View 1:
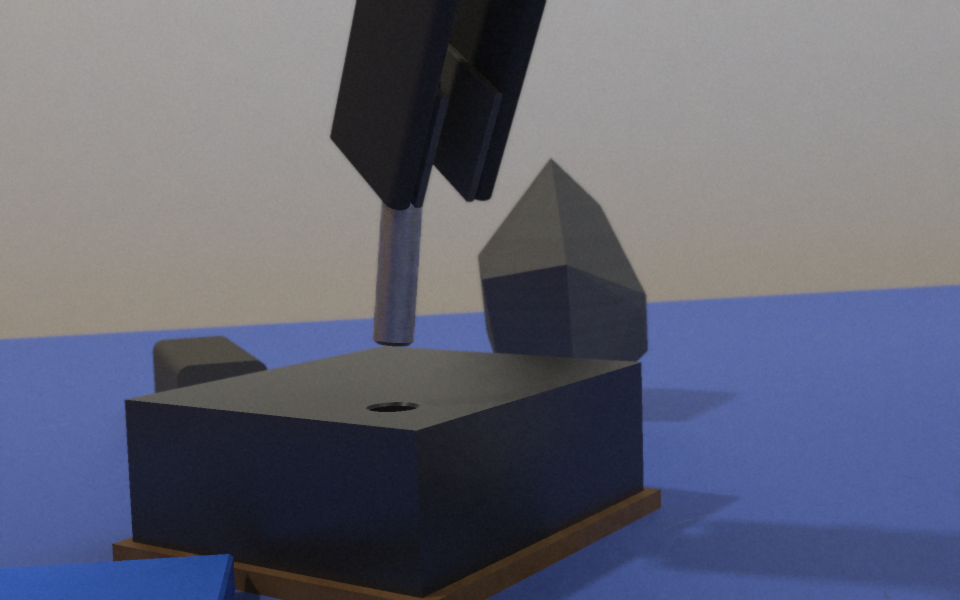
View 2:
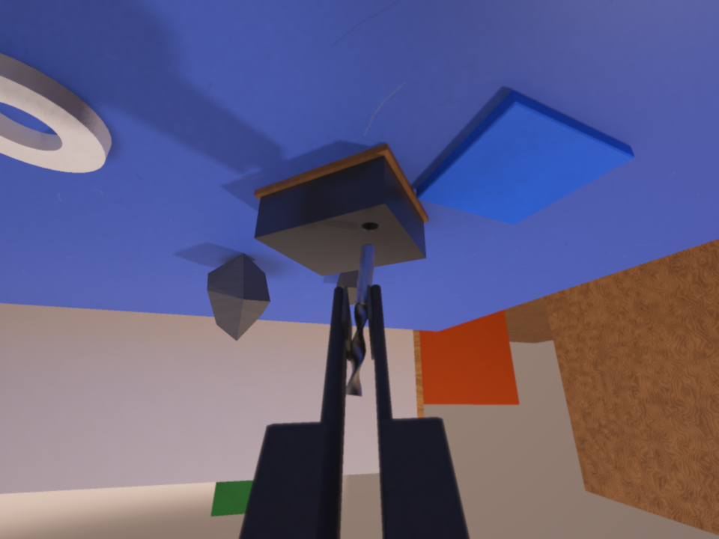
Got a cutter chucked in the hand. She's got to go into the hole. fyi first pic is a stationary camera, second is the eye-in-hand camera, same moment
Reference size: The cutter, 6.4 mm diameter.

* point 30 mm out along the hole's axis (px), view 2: [369, 289]
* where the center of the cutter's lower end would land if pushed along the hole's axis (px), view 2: [368, 227]

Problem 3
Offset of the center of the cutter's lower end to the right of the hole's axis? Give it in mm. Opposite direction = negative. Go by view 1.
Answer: 0.4
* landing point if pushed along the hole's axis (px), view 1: [395, 405]
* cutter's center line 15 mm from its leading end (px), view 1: [399, 248]
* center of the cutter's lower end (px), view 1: [392, 344]
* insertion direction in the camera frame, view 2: [0.01, -0.93, 0.36]
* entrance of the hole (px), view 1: [392, 406]
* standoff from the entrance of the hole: 9.8 mm
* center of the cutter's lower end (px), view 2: [368, 246]
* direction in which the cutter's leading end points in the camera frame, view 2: [0.10, -0.91, 0.41]

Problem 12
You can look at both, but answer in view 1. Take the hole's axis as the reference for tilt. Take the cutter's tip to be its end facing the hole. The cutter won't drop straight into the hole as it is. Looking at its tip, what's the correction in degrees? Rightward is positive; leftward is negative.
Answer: +6°

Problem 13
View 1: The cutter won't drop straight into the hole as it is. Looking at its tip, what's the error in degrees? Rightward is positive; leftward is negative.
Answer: -6°
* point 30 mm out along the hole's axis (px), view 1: [385, 214]
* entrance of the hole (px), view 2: [370, 226]
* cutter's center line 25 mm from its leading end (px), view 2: [363, 299]
